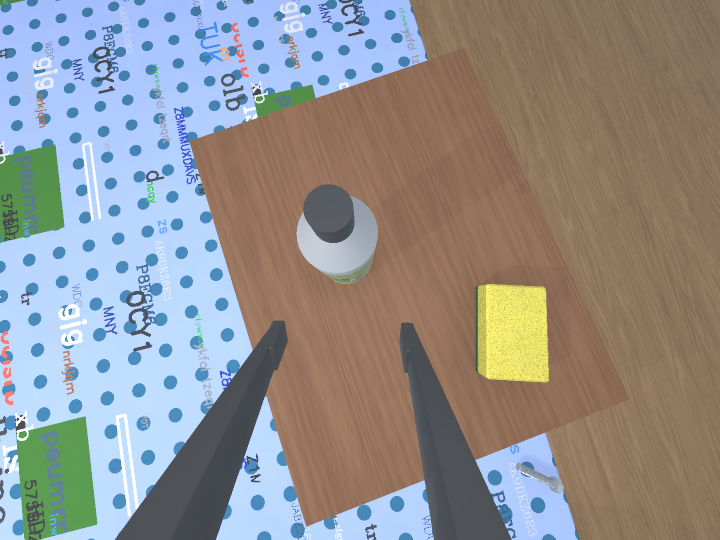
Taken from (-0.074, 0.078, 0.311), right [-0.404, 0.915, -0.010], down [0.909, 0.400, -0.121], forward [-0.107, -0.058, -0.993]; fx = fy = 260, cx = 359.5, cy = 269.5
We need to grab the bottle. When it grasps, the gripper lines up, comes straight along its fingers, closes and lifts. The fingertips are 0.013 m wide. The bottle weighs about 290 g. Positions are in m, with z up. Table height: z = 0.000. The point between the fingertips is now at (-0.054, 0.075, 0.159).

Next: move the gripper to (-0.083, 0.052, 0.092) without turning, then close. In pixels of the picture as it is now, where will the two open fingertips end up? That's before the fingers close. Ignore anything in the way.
(300, 278) and (377, 279)

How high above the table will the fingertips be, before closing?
0.092 m

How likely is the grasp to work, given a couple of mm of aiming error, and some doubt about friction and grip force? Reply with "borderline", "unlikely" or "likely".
unlikely

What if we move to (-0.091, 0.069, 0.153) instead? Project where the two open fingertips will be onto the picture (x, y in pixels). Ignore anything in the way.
(308, 268) and (414, 270)

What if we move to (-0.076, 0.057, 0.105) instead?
(299, 287) and (381, 288)

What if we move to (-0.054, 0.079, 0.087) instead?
(315, 323) and (392, 324)

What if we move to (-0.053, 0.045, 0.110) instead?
(270, 308) and (354, 309)
